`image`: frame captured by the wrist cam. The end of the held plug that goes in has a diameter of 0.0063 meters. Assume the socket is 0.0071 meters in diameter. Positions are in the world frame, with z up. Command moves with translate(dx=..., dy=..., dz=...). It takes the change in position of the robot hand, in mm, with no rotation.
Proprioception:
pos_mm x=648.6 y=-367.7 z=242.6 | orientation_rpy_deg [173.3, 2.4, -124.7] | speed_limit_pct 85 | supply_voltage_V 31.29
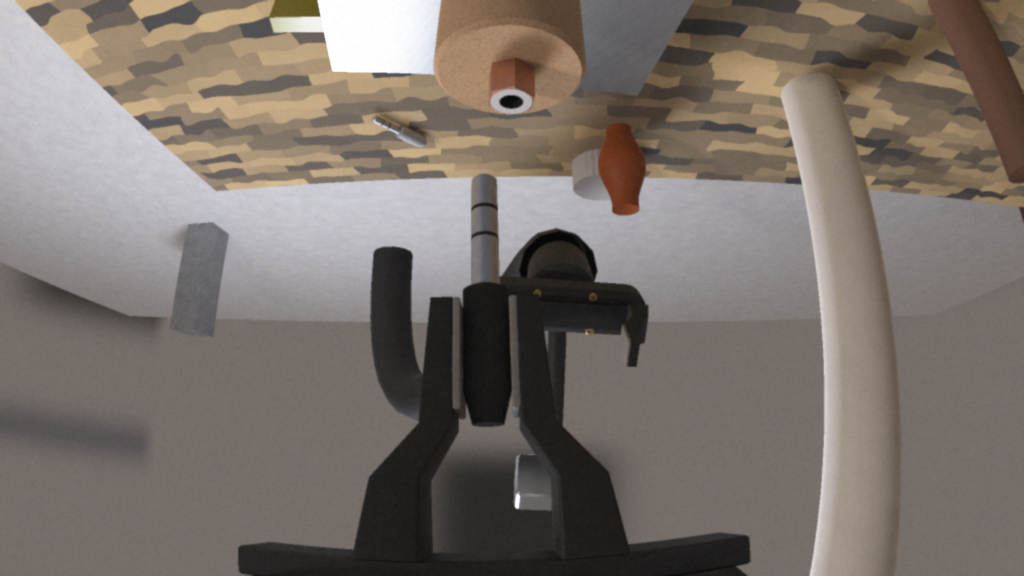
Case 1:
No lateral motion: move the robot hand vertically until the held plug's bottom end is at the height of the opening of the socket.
translate(dx=0.0, dy=0.0, dz=-31.1)
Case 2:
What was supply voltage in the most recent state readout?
31.29 V
